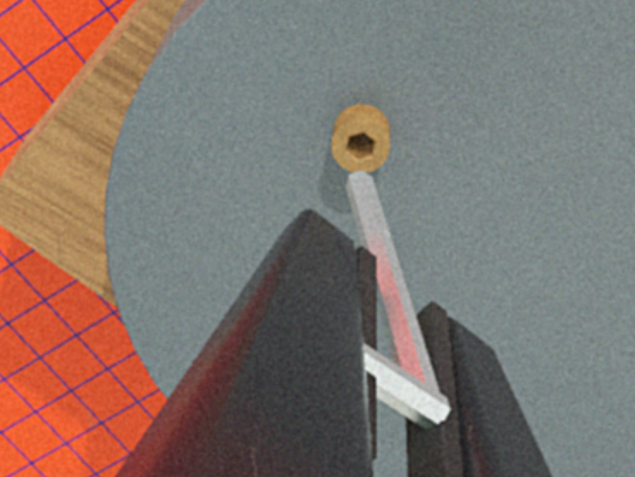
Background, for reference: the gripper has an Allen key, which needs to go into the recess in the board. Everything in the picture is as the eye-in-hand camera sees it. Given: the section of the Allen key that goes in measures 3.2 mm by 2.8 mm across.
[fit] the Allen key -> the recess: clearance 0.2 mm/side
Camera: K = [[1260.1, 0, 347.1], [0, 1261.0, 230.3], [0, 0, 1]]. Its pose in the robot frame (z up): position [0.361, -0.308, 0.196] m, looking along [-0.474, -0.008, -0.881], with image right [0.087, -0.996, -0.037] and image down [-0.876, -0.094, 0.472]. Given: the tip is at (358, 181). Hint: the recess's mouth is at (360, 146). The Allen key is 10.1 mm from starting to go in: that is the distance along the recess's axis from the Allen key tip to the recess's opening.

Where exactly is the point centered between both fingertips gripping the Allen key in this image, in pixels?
(389, 292)
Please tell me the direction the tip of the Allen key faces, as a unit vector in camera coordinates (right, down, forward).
[-0.12, -0.48, 0.87]
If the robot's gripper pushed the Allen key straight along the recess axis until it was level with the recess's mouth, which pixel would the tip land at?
(361, 145)
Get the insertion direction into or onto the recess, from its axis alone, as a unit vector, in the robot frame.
[0.00, 0.00, -1.00]
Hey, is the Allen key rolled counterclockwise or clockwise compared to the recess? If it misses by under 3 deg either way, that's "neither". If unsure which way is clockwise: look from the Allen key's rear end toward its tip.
neither
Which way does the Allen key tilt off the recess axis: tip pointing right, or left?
left
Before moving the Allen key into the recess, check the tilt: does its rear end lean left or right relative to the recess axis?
right
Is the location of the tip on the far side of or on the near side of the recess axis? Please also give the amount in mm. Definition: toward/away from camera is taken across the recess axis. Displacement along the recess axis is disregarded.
0.2 mm to the near side
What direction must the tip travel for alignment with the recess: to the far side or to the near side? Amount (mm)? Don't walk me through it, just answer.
0.2 mm to the far side
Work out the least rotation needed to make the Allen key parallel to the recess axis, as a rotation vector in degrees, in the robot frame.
[-9, 0, 0]
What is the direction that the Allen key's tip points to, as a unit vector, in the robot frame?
[-0.01, 0.16, -0.99]
